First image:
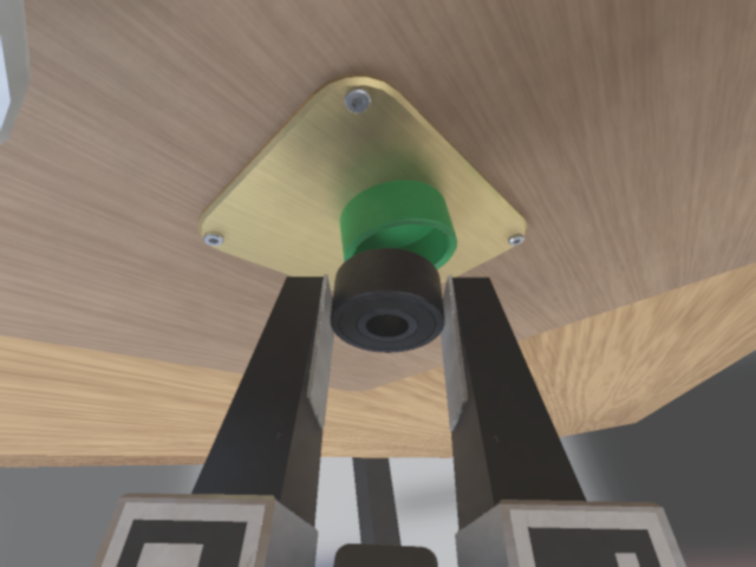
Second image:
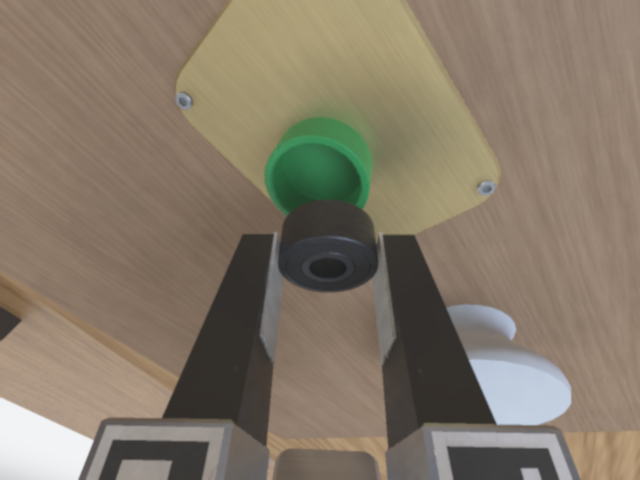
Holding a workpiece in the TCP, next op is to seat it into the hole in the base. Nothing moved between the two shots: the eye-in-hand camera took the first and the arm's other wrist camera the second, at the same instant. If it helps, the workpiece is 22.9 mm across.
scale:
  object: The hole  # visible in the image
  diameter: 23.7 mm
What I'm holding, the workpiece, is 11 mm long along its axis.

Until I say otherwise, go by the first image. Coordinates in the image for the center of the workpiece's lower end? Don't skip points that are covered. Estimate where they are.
(387, 284)
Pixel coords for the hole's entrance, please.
(401, 256)
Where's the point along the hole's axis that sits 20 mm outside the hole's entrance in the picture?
(417, 332)
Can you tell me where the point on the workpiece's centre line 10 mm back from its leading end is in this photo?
(387, 323)
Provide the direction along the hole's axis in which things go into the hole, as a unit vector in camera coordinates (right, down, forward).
[-0.15, -0.86, 0.49]
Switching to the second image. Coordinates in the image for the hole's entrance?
(315, 187)
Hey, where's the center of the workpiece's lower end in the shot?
(328, 232)
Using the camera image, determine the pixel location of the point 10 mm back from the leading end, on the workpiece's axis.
(327, 266)
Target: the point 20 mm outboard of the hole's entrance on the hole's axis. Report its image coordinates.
(297, 237)
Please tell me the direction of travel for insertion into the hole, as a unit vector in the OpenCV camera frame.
[0.18, -0.66, 0.73]
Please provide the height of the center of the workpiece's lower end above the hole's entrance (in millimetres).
10.5 mm
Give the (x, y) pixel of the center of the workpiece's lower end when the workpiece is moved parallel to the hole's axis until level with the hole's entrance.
(334, 207)
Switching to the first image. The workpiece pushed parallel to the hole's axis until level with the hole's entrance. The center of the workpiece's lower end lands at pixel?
(380, 245)
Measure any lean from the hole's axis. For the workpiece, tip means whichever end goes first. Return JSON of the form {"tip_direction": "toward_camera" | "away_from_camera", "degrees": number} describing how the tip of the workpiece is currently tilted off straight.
{"tip_direction": "away_from_camera", "degrees": 11}
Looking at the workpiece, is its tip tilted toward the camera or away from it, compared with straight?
away
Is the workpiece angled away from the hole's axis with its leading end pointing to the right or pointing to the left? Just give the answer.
right
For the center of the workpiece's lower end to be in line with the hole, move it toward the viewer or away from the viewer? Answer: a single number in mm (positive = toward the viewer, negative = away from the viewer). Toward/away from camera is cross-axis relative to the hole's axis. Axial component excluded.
-6.6
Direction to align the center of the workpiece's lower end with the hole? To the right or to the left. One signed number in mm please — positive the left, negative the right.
-4.3
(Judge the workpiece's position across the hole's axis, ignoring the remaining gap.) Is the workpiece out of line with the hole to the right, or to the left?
left
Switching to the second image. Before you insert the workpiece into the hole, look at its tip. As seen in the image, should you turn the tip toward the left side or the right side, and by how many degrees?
The right side, 11 degrees
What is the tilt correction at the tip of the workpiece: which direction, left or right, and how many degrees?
Right, 11°
